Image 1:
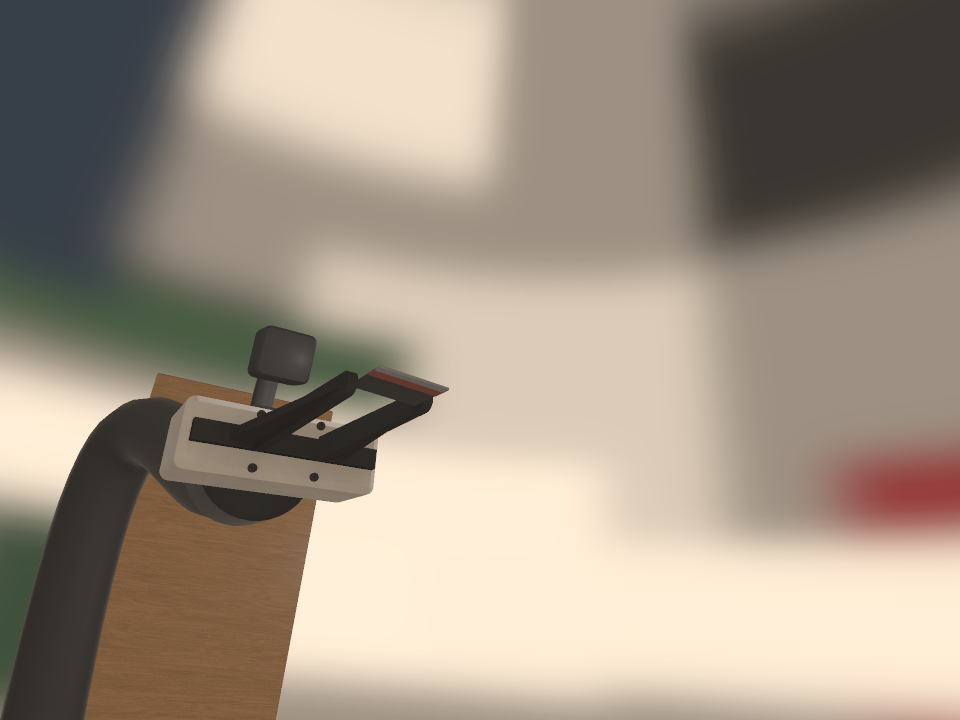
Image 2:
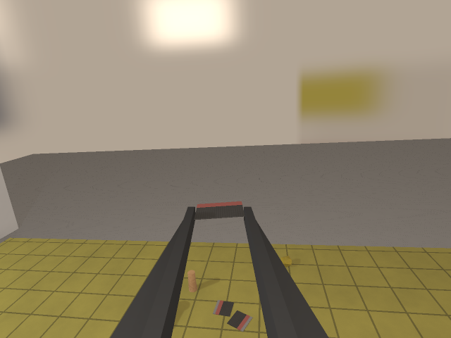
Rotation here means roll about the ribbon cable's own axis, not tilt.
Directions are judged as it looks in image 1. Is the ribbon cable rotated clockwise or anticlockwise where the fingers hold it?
clockwise
